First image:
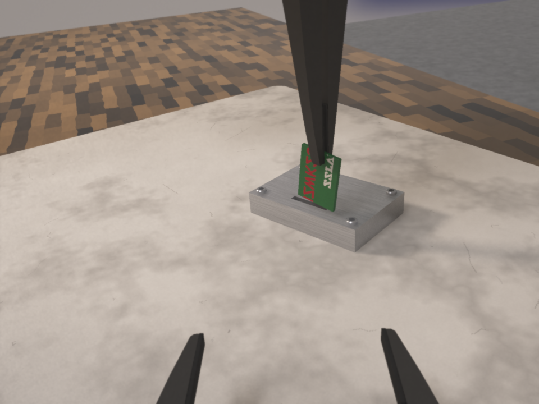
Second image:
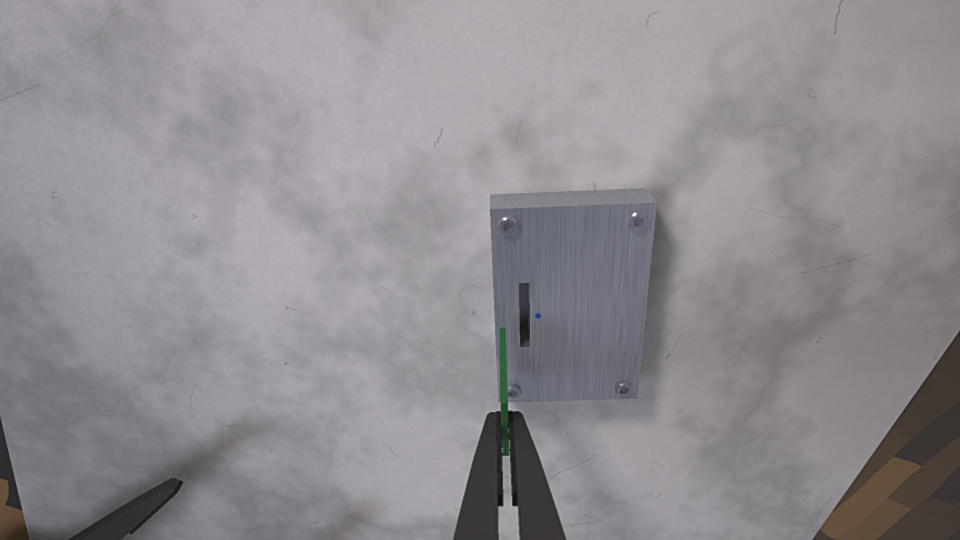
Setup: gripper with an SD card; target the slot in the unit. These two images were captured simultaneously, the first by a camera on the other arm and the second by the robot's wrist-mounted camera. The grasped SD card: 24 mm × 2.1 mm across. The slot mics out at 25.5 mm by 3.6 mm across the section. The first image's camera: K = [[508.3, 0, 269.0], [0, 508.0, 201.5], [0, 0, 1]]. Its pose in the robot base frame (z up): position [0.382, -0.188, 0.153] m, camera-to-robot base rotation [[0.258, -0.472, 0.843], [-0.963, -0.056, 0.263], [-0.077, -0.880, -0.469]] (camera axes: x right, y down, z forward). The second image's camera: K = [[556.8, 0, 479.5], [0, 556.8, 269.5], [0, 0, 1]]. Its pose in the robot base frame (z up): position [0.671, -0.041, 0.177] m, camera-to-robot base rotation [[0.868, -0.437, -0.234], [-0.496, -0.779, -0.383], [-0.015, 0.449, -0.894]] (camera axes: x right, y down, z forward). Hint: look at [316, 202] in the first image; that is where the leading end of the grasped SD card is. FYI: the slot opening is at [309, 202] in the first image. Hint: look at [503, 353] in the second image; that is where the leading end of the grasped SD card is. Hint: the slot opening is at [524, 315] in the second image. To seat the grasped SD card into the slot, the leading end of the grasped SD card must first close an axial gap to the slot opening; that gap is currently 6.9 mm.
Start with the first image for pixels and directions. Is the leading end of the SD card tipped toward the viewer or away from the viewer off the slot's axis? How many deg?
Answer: 6° away
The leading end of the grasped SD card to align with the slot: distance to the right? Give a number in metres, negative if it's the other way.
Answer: -0.0034
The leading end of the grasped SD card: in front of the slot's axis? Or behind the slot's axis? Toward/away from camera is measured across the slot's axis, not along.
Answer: in front
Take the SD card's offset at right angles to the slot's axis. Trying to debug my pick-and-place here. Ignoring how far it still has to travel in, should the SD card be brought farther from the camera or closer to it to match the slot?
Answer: Farther
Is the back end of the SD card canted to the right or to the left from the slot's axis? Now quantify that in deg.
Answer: 6° right
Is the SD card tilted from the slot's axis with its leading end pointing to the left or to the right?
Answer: left
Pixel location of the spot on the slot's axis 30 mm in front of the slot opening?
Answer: [307, 154]
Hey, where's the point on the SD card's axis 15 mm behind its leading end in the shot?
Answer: [318, 179]
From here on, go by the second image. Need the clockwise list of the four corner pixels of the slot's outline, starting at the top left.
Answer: [518, 283], [529, 282], [530, 346], [520, 347]
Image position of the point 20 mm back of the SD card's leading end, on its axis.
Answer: [504, 399]
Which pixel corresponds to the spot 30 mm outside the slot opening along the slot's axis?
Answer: [530, 369]
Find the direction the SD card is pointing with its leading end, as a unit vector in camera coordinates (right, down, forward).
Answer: [0.02, -0.58, 0.81]
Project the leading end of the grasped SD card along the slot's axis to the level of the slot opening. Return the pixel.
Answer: [503, 342]
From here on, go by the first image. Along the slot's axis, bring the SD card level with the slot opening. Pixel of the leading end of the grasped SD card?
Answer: [316, 213]
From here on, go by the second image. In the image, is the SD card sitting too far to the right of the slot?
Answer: No
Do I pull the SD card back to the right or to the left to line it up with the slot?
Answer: right
